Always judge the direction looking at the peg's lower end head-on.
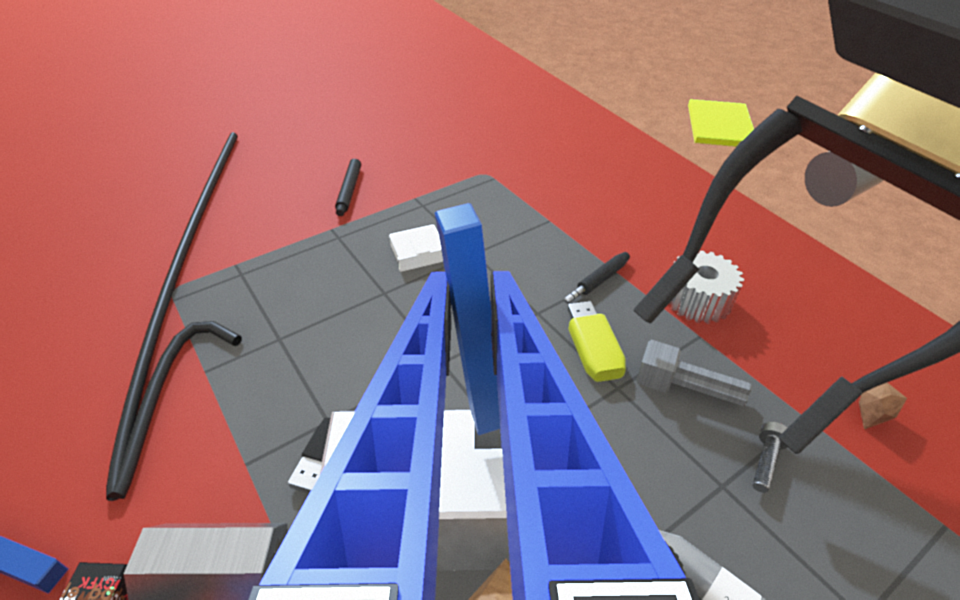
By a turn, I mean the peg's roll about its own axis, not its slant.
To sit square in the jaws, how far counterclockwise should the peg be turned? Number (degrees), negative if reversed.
15.7
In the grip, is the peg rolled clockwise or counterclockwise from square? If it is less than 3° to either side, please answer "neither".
clockwise
